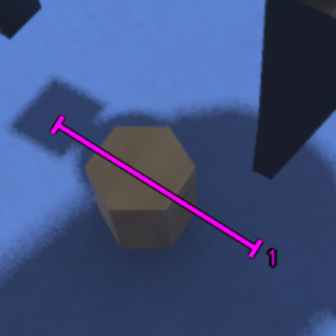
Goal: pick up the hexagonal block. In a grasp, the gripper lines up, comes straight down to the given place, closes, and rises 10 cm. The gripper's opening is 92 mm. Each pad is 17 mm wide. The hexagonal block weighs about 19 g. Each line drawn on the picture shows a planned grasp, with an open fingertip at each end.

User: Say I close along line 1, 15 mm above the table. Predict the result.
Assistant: It's held firmly, and lifts cleanly.
